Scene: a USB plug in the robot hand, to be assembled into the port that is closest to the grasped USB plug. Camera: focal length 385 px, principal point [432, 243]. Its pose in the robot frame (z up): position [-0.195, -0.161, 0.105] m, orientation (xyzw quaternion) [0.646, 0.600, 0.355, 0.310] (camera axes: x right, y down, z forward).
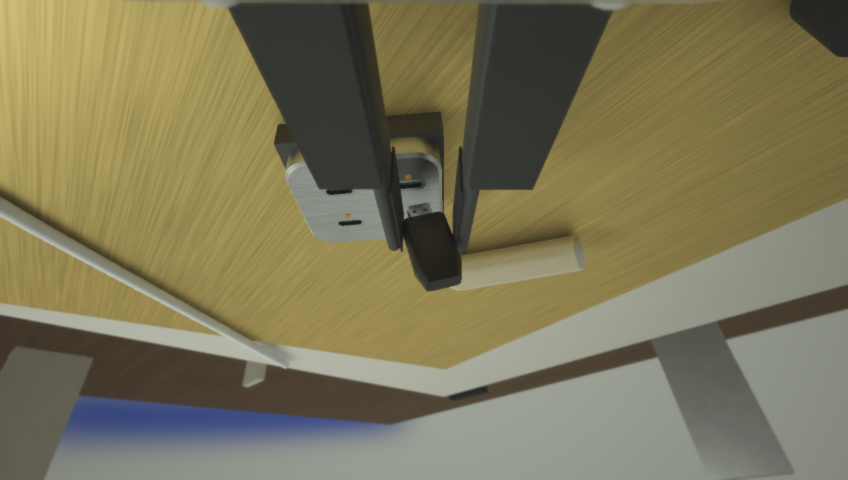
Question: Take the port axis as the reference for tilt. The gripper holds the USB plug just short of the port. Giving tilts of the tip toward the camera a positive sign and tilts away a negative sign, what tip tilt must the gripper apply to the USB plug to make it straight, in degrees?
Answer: +4.0°
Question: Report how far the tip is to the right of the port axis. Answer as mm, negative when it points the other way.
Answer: 2.3
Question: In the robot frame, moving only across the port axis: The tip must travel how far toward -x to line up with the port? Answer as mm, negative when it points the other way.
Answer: 6.2
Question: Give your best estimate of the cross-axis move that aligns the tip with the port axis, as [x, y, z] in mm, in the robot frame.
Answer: [-6.2, -2.2, 0.0]
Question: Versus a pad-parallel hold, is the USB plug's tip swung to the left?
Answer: yes
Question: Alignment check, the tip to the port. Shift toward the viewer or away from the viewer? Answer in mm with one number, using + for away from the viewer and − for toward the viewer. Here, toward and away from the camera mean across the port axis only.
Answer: -6.2
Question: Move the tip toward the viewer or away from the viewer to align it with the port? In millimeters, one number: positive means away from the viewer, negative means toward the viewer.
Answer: -6.2
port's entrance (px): [409, 185]
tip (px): [417, 206]
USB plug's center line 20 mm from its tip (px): [433, 251]
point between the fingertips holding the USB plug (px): [428, 233]
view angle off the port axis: 47.4°
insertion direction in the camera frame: [-0.09, -0.83, 0.56]
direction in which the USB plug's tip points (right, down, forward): [-0.26, -0.76, 0.60]
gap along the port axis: 4.1 mm
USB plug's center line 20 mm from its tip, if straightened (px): [421, 256]
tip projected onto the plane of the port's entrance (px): [416, 197]
